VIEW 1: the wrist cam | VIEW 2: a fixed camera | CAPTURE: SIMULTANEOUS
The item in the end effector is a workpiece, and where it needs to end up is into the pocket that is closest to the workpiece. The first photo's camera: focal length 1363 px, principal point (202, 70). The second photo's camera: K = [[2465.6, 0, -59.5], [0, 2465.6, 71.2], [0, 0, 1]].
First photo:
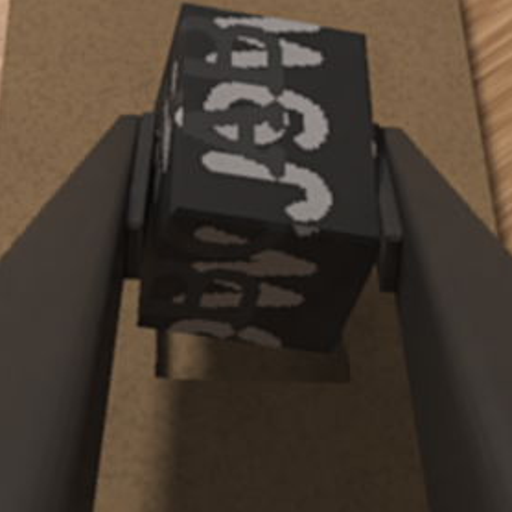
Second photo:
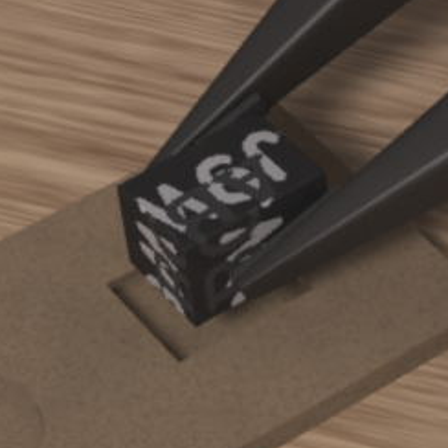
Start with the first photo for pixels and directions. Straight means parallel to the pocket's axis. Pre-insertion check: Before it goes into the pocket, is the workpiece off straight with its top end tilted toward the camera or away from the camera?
Its top end is tilted 7° away from the camera.
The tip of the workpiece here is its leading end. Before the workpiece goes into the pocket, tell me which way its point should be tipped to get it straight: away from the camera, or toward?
Away
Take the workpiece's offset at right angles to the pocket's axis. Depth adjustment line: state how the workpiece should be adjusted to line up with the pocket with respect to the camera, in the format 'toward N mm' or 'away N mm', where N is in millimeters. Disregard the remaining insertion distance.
away 2.5 mm
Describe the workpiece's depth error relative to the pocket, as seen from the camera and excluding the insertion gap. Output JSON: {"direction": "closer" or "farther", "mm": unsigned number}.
{"direction": "closer", "mm": 2.5}
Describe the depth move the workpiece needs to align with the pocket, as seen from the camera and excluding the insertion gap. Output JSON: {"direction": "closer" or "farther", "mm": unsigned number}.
{"direction": "farther", "mm": 2.5}
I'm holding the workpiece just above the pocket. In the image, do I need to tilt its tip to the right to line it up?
Yes
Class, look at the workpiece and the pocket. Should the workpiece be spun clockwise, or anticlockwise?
anticlockwise
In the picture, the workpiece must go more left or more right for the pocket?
More right
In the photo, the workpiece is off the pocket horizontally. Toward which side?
The left side
